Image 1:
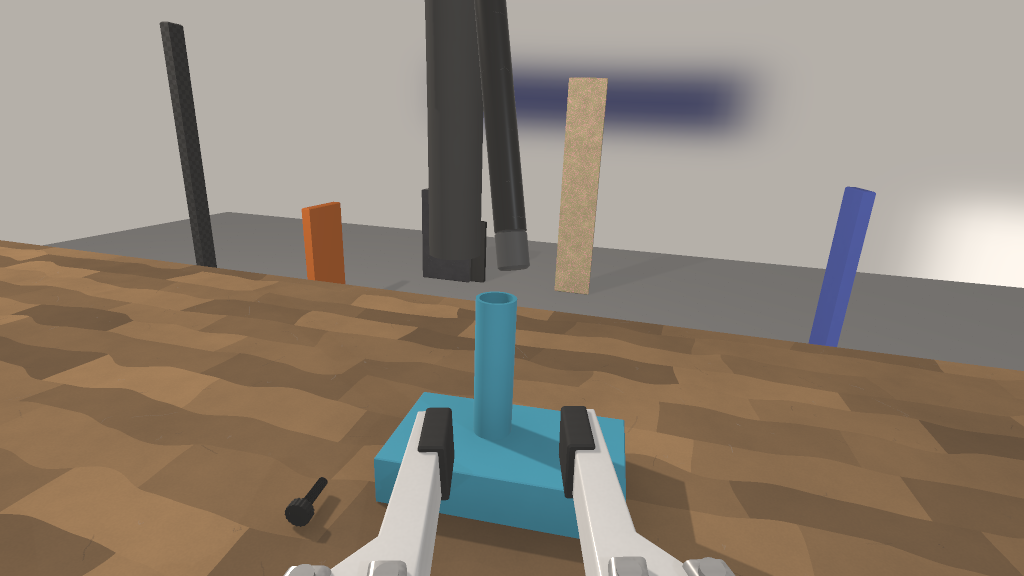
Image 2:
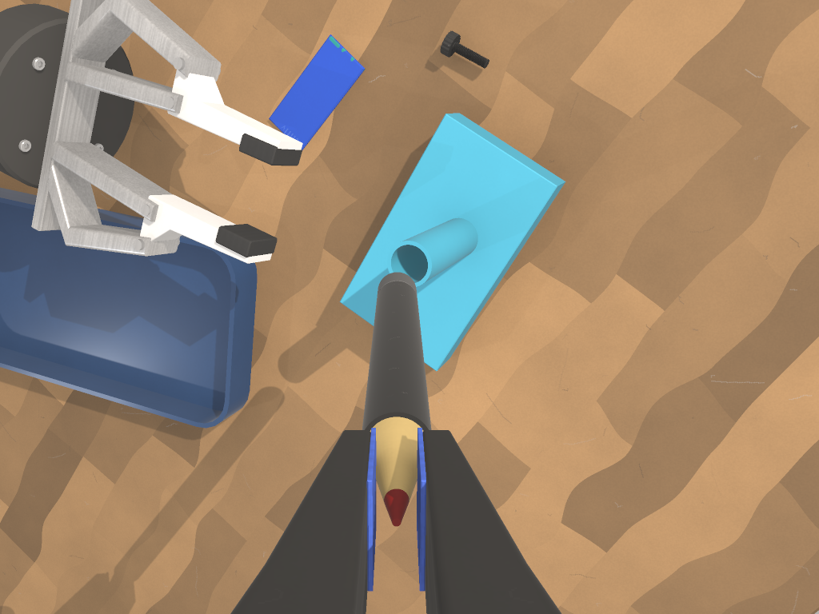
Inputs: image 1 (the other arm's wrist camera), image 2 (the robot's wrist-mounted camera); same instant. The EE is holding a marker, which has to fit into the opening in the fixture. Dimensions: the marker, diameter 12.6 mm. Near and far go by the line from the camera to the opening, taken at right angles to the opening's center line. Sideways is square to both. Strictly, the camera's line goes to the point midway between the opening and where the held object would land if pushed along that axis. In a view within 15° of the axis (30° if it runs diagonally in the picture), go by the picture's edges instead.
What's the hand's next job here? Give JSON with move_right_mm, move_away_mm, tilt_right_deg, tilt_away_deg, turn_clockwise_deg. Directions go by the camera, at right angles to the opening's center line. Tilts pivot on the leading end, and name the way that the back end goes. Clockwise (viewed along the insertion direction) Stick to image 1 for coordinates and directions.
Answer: {"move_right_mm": -6.3, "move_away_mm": -2.0, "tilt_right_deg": 7, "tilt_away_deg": -20, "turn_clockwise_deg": 0}
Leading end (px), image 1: (513,269)
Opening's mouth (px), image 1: (496,297)
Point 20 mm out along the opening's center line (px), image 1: (498,247)
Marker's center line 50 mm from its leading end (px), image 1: (502,141)
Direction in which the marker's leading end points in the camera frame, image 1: [0.09, 1.00, -0.04]
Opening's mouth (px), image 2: (409,264)
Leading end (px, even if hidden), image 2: (397,290)
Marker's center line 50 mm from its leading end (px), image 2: (397,332)
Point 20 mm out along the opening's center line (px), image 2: (387,276)
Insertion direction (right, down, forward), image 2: [0.35, -0.24, 0.91]
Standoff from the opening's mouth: 11.1 mm
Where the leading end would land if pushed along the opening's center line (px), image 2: (408,283)
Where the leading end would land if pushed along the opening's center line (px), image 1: (512,296)

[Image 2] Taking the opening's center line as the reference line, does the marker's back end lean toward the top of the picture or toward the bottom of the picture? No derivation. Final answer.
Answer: Down

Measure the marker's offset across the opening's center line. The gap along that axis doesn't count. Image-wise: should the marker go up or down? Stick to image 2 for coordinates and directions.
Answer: Up

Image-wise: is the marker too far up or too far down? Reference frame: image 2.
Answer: Too far down
